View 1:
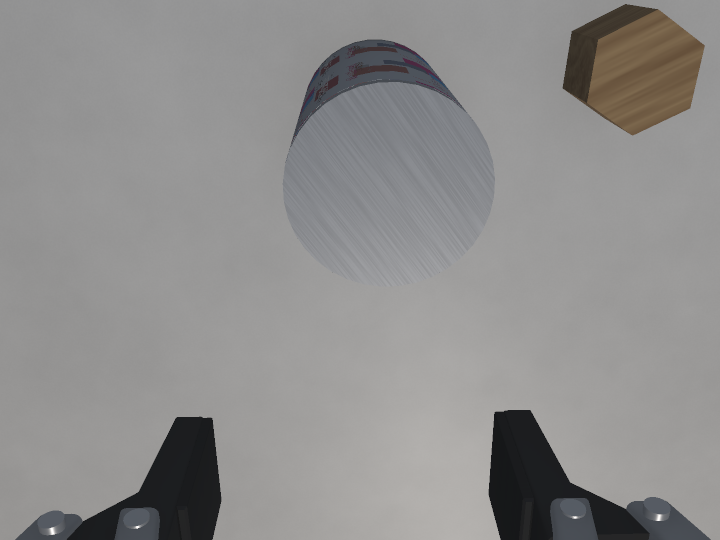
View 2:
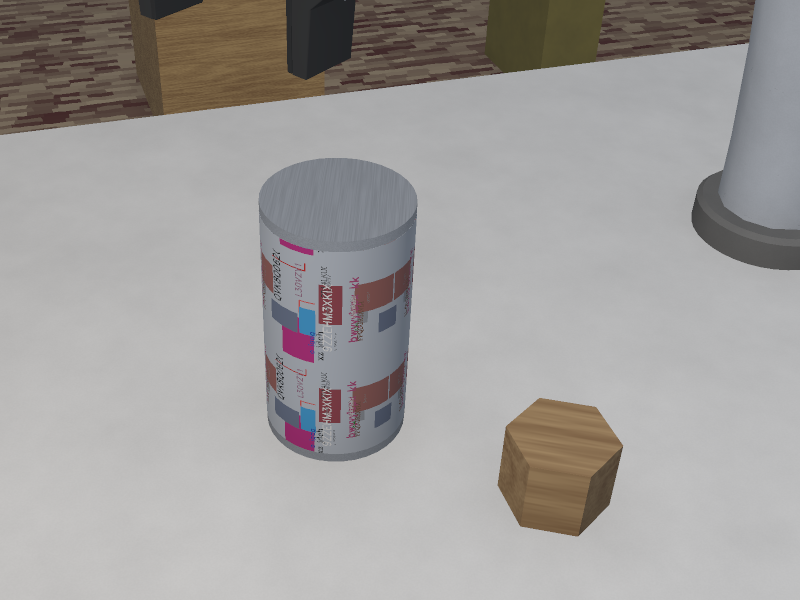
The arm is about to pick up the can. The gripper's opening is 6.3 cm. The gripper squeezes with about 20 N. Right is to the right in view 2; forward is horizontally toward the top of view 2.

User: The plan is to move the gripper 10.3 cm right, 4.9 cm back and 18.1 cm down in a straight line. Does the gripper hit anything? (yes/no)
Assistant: yes
